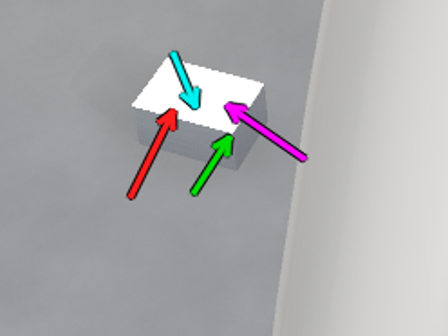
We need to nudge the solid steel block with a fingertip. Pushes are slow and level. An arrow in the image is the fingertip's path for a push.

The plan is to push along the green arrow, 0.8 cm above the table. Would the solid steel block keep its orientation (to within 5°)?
No.
